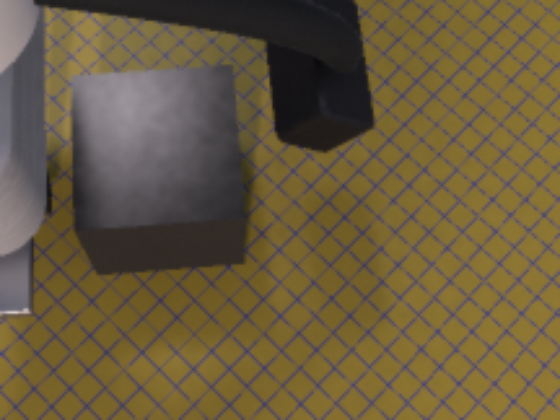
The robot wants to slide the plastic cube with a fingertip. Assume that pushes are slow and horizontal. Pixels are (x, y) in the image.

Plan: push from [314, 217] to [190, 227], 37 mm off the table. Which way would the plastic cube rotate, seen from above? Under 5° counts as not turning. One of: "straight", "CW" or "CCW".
CW

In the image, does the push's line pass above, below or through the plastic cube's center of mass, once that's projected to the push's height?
Below it

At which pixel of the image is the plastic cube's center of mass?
[162, 174]

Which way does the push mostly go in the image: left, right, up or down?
left
